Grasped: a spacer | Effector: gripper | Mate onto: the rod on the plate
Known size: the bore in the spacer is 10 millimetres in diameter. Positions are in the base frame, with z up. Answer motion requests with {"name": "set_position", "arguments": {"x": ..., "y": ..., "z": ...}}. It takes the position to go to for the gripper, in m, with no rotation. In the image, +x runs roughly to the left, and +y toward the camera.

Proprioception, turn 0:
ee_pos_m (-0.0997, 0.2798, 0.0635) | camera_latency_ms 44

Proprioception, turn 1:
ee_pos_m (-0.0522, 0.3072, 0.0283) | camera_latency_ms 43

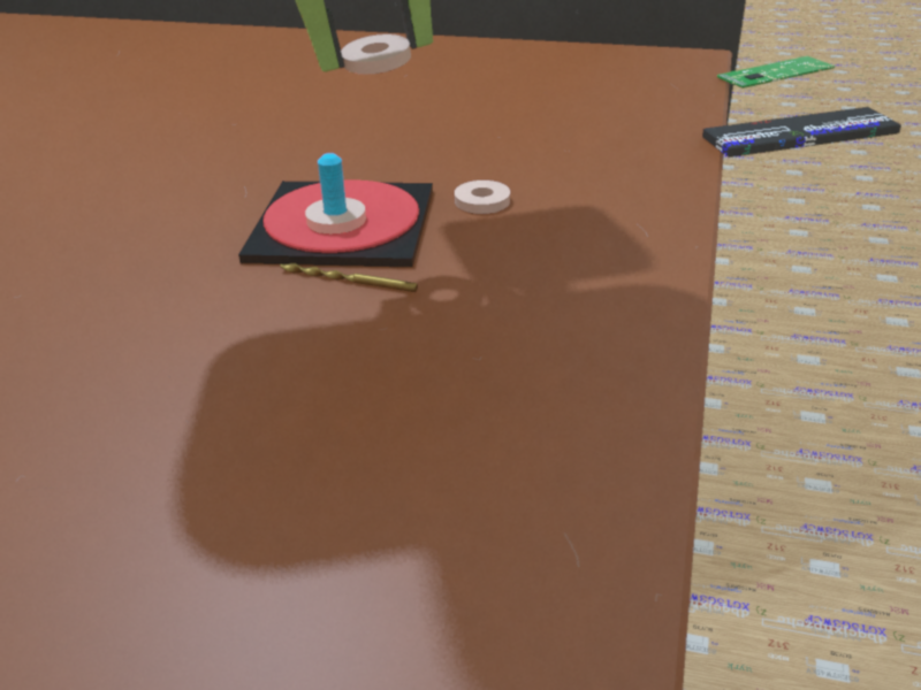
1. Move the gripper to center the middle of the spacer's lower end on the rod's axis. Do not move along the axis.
{"name": "set_position", "arguments": {"x": -0.0288, "y": 0.2940, "z": 0.0283}}

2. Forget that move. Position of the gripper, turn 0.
(-0.0997, 0.2798, 0.0635)
